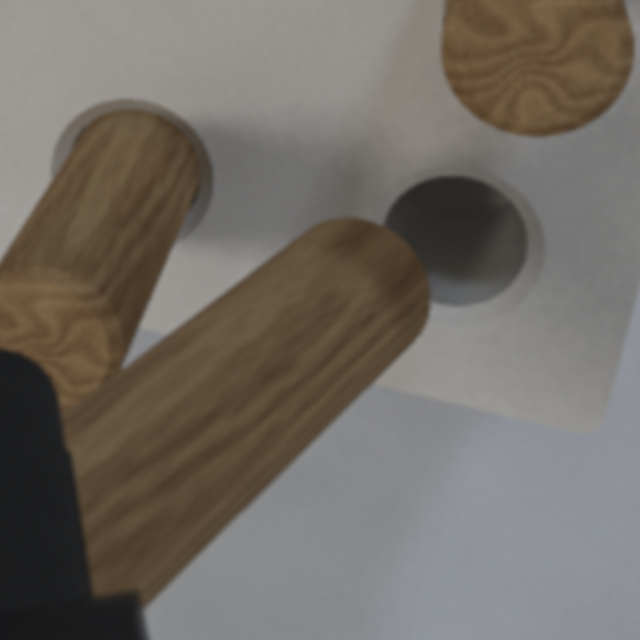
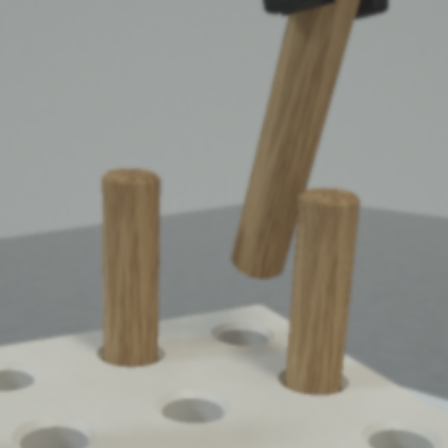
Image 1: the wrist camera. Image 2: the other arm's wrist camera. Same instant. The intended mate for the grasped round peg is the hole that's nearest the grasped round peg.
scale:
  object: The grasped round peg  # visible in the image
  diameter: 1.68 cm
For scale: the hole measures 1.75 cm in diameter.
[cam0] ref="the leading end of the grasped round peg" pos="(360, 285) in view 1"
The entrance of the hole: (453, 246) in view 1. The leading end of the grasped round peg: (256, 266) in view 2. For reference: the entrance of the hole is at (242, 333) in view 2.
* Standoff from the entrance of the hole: 26.6 mm
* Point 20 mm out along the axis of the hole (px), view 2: (245, 276)
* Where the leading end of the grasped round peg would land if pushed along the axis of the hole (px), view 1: (373, 207)
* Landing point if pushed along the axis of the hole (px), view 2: (251, 346)

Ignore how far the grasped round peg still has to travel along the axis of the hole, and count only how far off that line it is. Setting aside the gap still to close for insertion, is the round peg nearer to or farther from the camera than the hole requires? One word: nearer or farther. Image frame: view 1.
nearer
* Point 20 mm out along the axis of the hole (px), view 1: (451, 307)

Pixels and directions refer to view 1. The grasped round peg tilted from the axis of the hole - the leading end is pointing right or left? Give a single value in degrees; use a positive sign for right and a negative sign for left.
17

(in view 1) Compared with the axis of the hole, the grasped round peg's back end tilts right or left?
Left
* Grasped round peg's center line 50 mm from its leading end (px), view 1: (171, 448)
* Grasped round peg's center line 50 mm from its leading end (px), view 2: (296, 114)
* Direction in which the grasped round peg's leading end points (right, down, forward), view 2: [-0.20, 0.77, 0.61]
